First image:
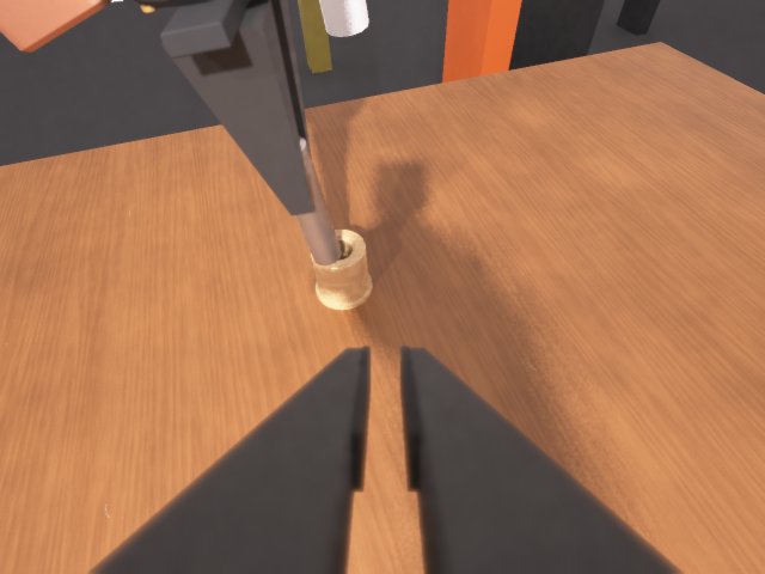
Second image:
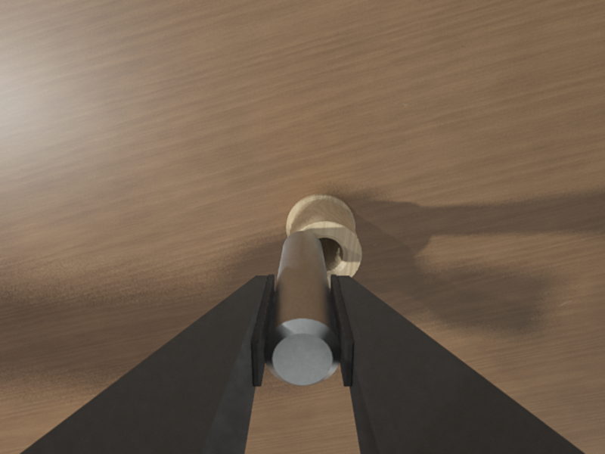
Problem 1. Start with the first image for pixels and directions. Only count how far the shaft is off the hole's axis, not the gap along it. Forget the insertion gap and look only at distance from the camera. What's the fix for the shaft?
Move it away from the camera.
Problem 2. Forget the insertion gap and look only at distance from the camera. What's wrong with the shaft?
Too close to the camera.
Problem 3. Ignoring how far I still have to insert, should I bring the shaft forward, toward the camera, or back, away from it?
I should bring it back.
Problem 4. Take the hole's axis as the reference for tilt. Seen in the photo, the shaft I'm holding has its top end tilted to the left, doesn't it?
Yes
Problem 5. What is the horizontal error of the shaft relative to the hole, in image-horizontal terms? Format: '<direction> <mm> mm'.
left 6.2 mm
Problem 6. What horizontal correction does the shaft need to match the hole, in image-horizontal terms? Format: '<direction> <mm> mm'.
right 6.2 mm
